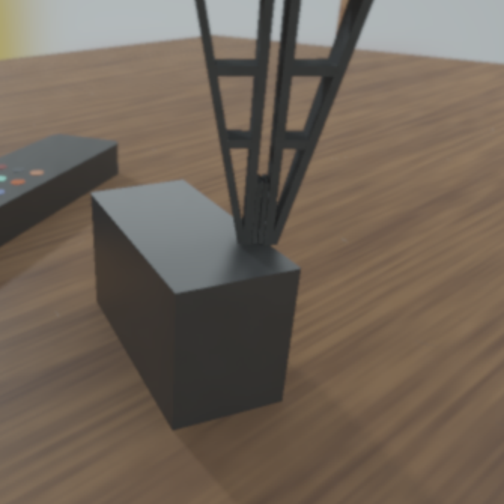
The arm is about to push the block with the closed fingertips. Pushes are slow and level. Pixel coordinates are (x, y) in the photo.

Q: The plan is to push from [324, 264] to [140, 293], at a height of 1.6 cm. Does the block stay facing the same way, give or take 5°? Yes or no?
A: No

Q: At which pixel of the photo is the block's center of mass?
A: [178, 288]

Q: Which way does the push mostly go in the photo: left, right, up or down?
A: left
